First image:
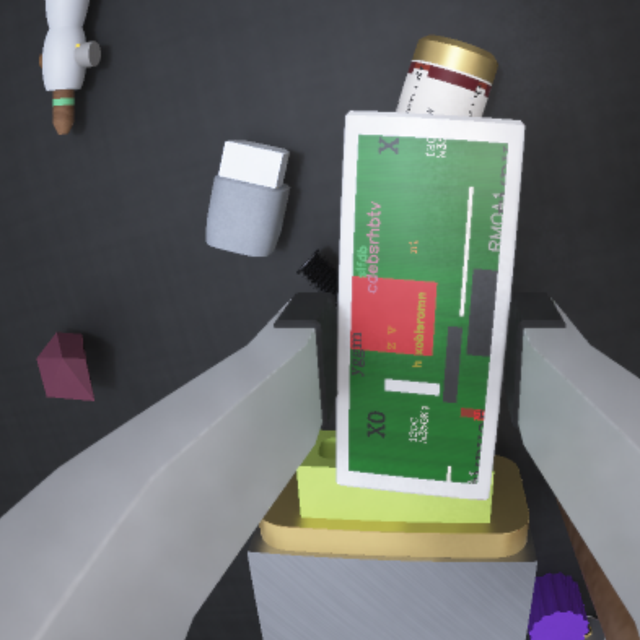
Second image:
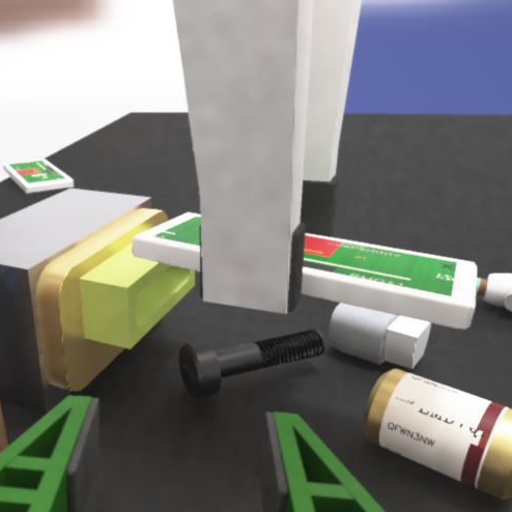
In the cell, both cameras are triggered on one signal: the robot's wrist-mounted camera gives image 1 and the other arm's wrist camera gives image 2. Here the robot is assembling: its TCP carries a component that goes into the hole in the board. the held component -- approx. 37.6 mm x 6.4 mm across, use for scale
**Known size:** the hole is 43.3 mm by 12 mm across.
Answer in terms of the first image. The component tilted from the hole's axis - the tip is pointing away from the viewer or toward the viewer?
toward
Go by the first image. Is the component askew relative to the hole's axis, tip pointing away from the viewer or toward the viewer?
toward
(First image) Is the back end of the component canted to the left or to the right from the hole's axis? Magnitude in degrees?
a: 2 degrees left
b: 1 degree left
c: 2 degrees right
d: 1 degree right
c
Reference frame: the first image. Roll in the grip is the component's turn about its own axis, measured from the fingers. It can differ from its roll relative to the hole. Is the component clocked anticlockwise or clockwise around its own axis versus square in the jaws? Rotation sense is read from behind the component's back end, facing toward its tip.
clockwise
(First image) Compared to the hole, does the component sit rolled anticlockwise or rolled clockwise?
clockwise
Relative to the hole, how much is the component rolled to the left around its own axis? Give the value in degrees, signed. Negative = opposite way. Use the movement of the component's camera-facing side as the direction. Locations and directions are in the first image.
5
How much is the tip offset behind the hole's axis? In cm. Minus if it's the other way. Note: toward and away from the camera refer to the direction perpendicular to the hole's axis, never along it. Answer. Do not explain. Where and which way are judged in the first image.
-2.12
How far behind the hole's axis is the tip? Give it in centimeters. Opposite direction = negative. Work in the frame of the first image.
-2.12
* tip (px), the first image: [412, 489]
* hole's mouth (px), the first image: [396, 450]
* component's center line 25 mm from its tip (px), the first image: [418, 396]
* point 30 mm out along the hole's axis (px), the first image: [396, 349]
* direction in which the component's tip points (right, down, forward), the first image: [-0.06, 0.96, 0.28]
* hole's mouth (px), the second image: [165, 286]
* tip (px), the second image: [160, 232]
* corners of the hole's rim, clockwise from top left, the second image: [135, 295], [190, 248], [190, 278], [136, 329]
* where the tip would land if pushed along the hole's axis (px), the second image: [157, 232]
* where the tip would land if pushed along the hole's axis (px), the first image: [412, 491]
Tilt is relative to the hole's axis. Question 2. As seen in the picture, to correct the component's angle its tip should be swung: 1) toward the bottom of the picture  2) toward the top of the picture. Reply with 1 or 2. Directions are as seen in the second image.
1
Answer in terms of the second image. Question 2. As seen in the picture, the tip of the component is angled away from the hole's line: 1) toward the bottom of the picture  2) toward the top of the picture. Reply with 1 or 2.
2
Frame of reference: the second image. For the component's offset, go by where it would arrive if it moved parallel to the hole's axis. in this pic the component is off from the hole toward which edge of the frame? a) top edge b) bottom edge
a
